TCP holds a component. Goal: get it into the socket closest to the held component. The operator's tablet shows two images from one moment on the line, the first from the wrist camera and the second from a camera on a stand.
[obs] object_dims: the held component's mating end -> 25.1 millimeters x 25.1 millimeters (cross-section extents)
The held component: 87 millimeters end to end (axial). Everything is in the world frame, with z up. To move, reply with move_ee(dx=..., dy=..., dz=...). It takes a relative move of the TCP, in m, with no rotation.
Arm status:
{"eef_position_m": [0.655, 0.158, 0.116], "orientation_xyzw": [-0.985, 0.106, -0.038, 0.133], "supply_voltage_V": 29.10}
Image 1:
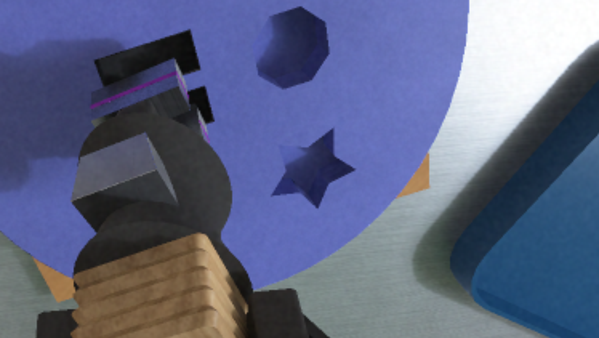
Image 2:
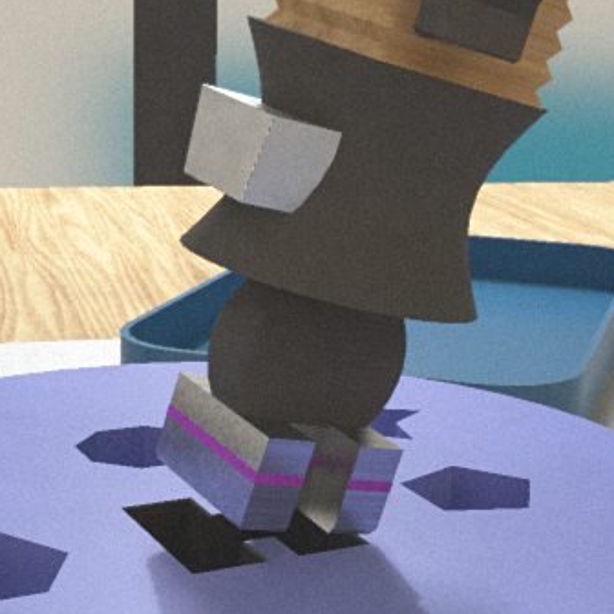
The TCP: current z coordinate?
0.116
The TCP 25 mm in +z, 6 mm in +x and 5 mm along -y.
move_ee(dx=0.006, dy=-0.005, dz=0.025)
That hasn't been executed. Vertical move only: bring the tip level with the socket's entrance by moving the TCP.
move_ee(dx=0.000, dy=0.000, dz=-0.005)
